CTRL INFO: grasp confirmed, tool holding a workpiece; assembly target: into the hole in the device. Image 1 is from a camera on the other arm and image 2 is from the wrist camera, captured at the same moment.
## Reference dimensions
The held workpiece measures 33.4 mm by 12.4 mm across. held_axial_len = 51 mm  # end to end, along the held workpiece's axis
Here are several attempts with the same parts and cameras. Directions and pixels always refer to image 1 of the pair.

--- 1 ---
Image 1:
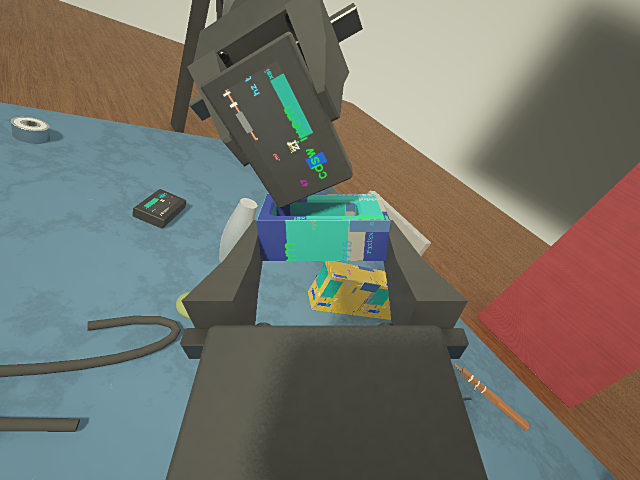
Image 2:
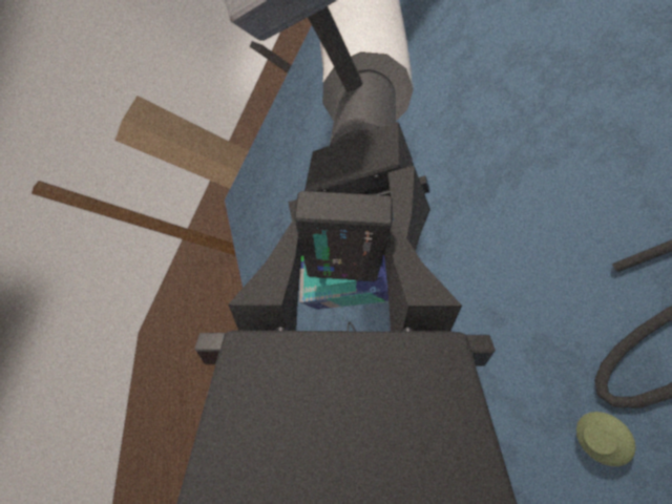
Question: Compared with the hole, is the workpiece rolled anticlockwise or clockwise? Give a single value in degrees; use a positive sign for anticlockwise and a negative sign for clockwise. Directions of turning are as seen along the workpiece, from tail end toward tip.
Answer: -4
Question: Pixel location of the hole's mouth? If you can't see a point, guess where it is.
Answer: (315,207)
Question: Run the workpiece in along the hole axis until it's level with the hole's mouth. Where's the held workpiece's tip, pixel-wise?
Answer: (315,204)

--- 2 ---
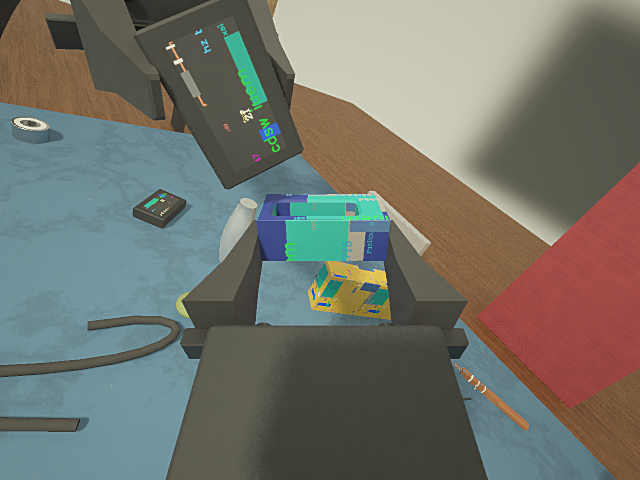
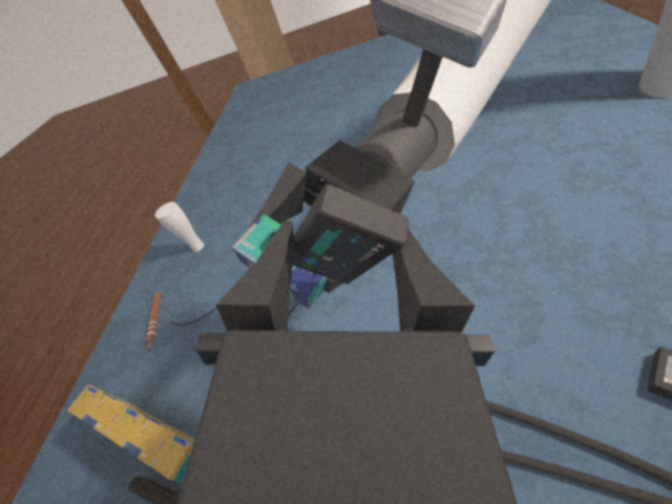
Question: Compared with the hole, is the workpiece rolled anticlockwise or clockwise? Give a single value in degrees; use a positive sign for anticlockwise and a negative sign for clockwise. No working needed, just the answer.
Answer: 23
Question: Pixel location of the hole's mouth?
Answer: (315,207)
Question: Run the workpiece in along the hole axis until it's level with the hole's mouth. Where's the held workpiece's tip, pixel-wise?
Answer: (266,206)

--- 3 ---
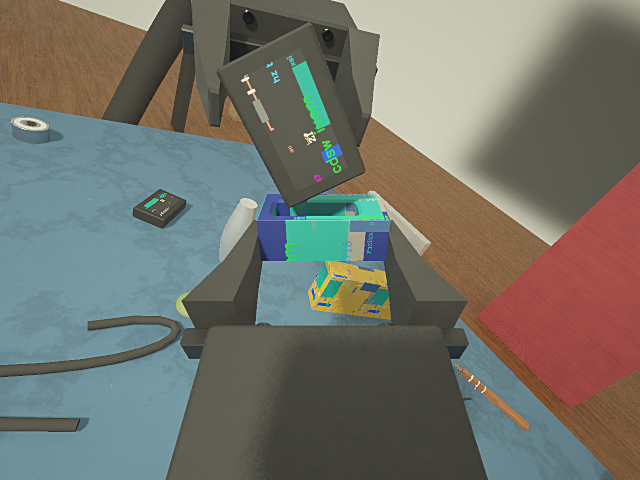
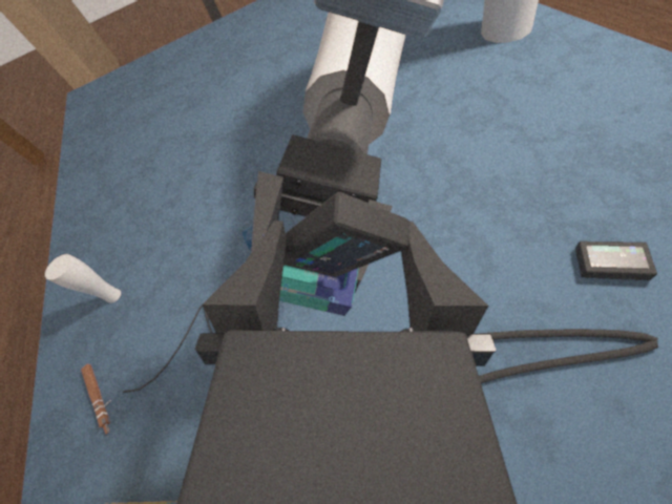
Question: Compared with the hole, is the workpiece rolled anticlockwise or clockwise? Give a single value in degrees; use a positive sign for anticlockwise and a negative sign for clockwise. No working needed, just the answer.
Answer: 9
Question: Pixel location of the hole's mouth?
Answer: (315,207)
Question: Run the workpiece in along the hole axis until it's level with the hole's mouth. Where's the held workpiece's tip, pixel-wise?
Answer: (324,207)

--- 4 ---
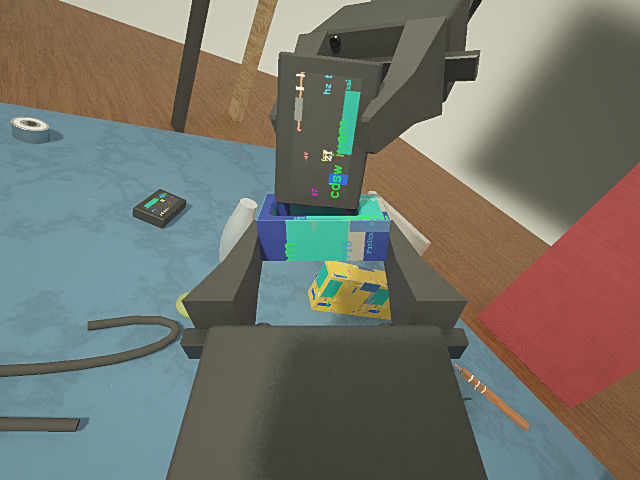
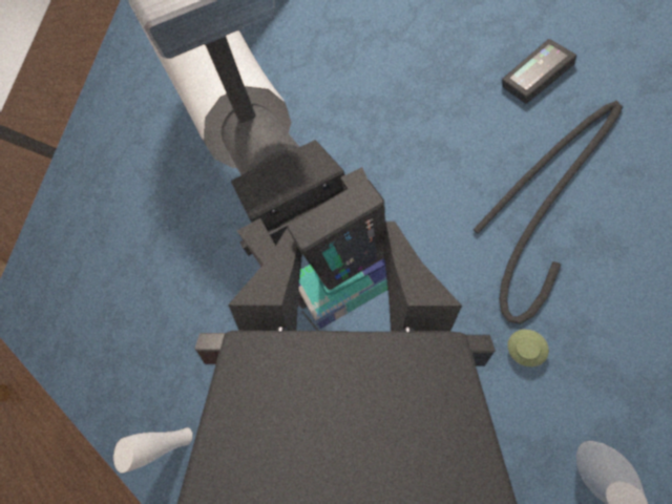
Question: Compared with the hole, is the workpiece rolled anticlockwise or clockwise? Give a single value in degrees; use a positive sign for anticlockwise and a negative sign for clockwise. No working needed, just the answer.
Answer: 0
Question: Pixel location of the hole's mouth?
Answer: (315,207)
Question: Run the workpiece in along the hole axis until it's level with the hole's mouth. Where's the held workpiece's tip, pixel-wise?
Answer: (316,207)

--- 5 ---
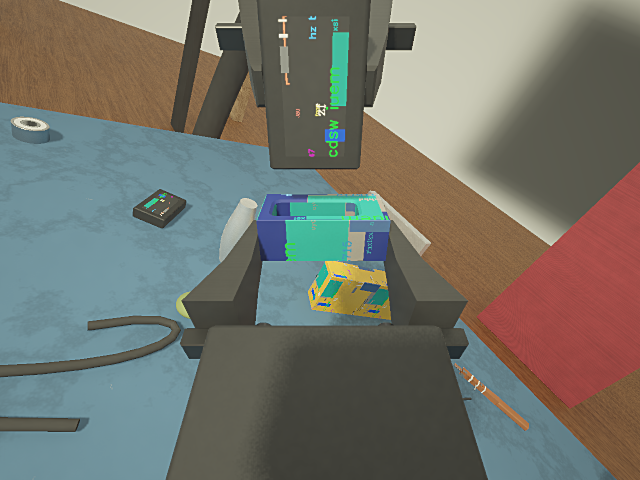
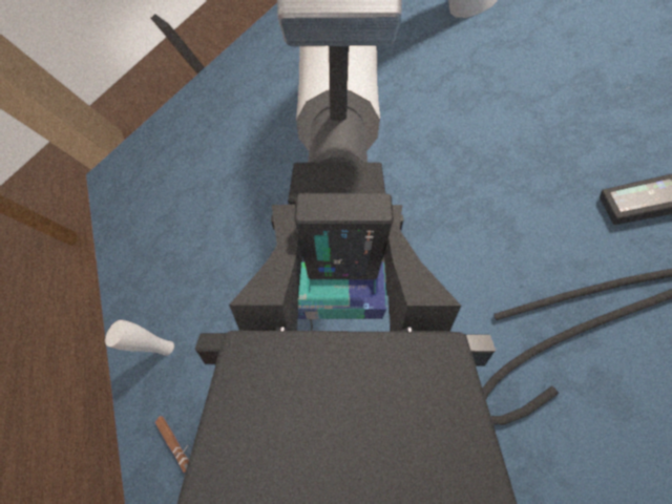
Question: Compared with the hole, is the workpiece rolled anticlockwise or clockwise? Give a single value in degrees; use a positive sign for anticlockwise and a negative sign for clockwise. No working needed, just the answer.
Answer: 0
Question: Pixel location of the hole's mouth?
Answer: (315,207)
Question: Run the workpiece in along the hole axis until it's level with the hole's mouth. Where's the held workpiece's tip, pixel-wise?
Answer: (315,207)

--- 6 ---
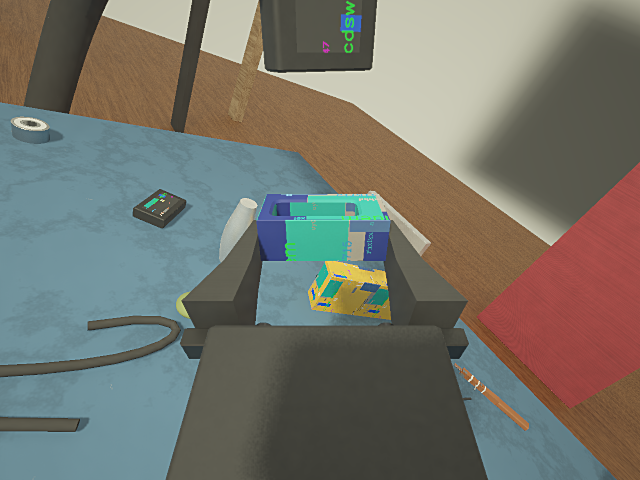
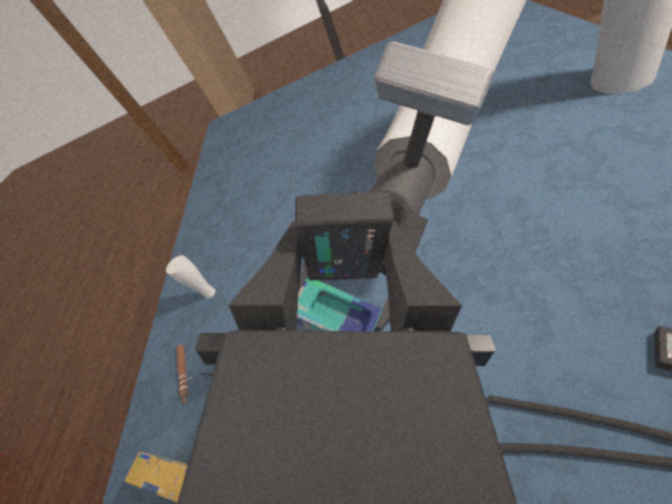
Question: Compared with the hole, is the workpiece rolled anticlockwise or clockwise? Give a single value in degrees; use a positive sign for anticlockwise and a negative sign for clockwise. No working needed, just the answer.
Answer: 27
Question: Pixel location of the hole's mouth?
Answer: (315,207)
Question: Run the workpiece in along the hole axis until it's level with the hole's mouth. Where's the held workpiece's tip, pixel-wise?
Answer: (319,213)
